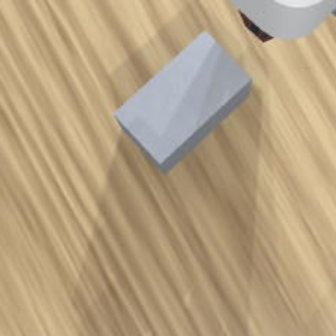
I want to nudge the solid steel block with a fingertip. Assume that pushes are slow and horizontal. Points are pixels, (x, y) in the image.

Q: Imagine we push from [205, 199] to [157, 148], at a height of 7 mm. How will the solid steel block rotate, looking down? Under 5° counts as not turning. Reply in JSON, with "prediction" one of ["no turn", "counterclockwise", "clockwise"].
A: {"prediction": "clockwise"}
